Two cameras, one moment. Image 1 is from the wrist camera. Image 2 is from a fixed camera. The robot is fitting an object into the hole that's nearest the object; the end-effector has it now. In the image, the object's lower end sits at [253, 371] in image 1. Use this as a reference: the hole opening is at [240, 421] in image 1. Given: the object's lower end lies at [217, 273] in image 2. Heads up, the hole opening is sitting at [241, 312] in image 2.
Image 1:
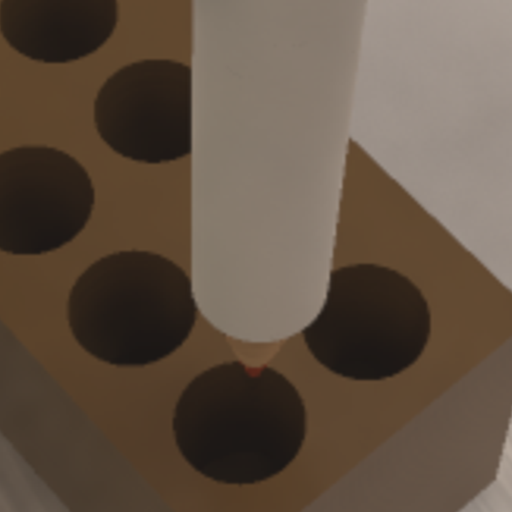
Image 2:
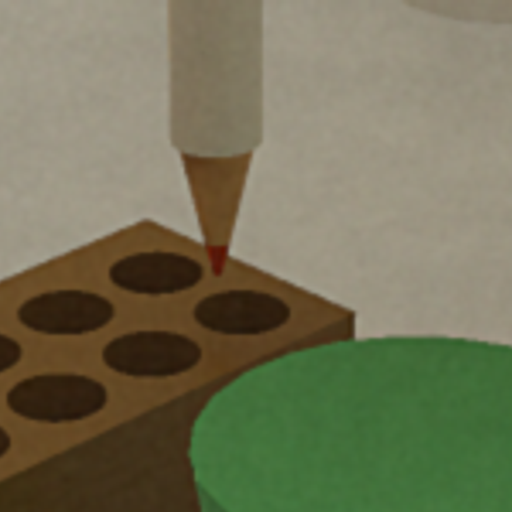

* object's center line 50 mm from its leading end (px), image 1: [269, 144]
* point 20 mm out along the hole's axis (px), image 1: [236, 347]
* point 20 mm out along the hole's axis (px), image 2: [241, 197]
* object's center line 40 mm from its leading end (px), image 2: [215, 29]
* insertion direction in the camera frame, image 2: [0.00, 0.80, 0.60]
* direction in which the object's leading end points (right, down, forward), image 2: [0.01, 0.82, 0.57]
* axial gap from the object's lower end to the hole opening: 6.1 mm
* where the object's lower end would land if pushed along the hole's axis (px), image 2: [218, 308]
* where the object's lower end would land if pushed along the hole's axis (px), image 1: [254, 392]
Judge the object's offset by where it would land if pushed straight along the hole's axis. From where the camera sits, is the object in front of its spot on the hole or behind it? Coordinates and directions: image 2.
behind
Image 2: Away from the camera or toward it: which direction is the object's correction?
Toward the camera.
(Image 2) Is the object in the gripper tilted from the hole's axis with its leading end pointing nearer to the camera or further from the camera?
nearer
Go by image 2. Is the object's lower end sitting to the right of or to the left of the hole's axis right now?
left
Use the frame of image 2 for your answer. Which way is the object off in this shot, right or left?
It's off to the left.
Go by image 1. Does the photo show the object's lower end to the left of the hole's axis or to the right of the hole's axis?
right
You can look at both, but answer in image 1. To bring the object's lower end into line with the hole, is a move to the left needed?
yes
